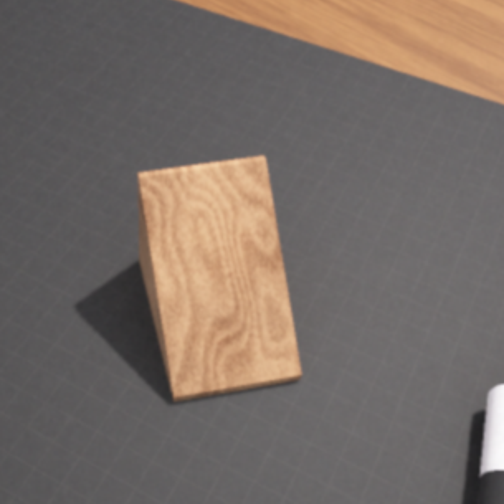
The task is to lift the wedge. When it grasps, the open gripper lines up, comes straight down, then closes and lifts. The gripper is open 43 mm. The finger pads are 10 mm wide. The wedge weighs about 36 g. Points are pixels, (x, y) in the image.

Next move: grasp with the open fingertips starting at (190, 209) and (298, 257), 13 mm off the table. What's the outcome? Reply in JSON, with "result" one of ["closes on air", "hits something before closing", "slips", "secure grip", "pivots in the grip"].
{"result": "slips"}
